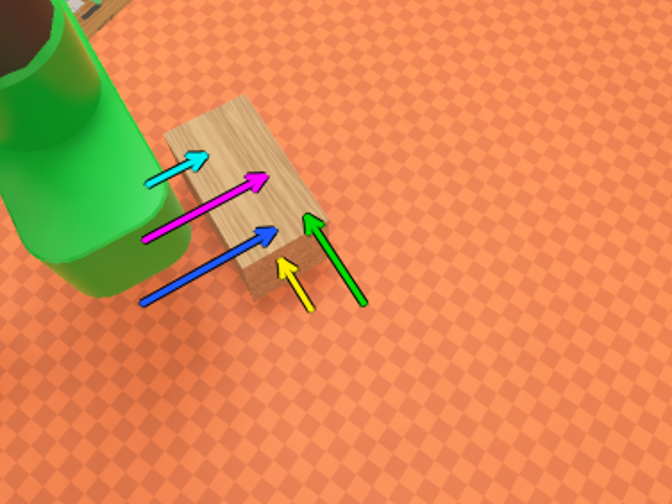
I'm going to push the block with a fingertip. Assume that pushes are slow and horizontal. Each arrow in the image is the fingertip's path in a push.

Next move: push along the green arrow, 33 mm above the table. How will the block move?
It slides, and turns counterclockwise by about 10° (seen from above).
